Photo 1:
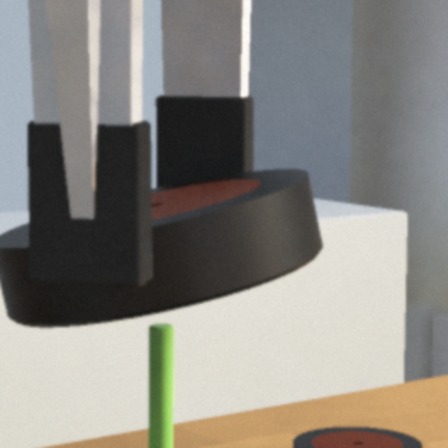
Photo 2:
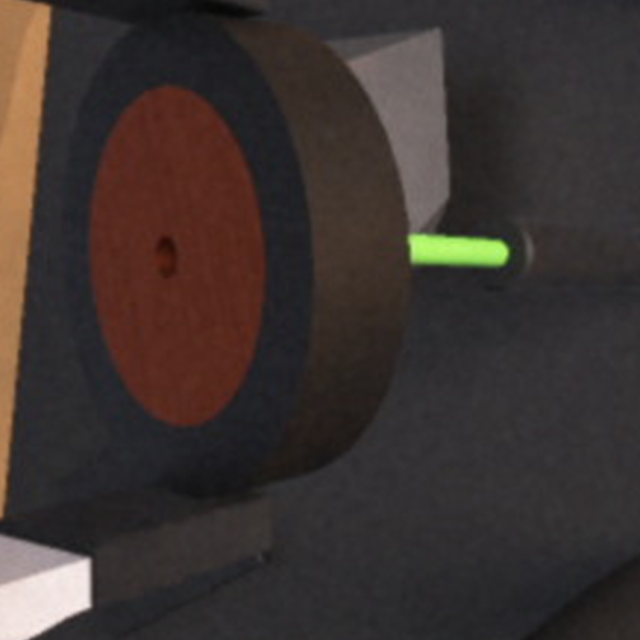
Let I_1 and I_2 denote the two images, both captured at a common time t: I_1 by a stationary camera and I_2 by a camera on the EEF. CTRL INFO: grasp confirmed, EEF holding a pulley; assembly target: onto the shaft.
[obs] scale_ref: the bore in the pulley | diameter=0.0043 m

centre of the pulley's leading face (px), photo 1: (166, 282)
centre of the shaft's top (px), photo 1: (161, 325)
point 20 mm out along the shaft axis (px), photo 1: (161, 193)
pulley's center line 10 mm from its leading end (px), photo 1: (152, 217)
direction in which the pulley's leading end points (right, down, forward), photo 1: [0.21, 0.97, 0.13]
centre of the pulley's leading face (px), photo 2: (264, 251)
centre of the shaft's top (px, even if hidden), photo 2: (297, 243)
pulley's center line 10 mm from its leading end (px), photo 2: (181, 256)
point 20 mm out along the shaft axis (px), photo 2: (160, 236)
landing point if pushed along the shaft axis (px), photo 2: (305, 253)
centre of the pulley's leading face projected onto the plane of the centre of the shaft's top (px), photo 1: (166, 327)
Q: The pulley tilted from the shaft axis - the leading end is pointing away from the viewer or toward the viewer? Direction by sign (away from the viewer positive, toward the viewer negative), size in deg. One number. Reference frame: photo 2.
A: -12
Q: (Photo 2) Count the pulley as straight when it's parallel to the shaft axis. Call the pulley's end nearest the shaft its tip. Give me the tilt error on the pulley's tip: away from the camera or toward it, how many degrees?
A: Toward the camera, 12°
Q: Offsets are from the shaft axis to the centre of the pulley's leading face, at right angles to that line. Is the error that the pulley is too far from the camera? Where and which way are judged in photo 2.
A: No
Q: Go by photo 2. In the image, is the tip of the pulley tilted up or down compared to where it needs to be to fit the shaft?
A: up
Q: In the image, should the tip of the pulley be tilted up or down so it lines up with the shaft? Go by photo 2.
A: down
